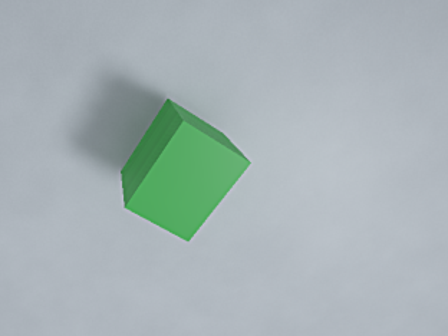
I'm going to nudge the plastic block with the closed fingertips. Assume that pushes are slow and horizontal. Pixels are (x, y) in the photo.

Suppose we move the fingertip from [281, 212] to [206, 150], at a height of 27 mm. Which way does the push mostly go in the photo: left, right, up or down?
left

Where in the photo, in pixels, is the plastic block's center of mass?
[177, 167]

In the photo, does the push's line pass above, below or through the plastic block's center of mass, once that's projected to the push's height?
Above it

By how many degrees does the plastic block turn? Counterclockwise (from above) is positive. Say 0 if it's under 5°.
37
